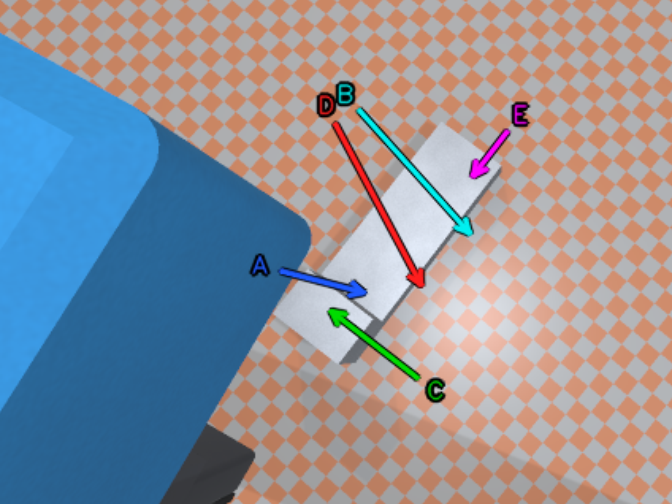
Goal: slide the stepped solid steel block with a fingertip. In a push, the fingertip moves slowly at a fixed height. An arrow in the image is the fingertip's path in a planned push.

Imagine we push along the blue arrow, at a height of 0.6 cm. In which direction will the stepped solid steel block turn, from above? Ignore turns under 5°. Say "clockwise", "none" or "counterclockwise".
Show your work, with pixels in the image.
The push goes from [281, 271] to [363, 292].
In the image, it goes mostly right.
The center of mass is at [381, 260].
The push's line passes below the center of mass.
Pushing right, below the center of mass, turns it counterclockwise.
Answer: counterclockwise
